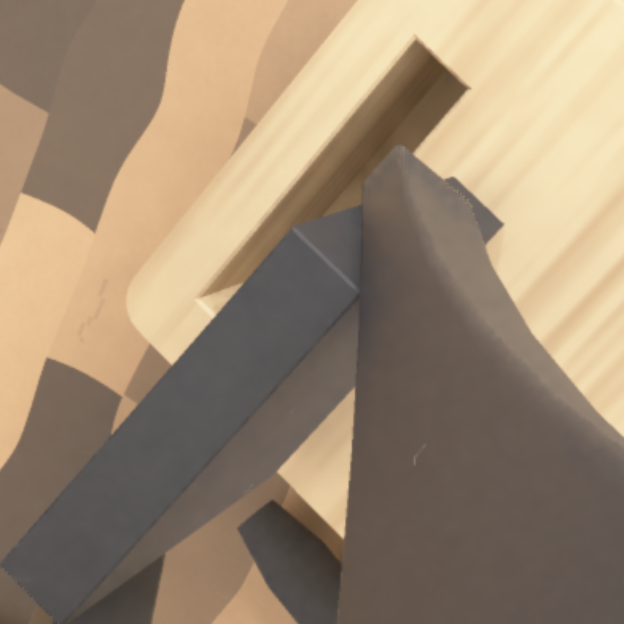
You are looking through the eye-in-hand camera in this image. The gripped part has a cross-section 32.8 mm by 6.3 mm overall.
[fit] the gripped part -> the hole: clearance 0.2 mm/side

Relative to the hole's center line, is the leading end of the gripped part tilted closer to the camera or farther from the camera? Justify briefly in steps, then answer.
If it were straight, the gripped part would be seen about 23° from end-on
It's seen about 18° from end-on
Its back end leans 23 - 18 = 5° closer to the camera, so its leading end points farther from the camera
Answer: Farther
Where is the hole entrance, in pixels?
(327, 198)
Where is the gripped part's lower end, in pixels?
(361, 329)
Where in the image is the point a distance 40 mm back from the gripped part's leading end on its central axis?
(213, 412)
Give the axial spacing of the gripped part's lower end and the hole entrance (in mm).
1.6 mm
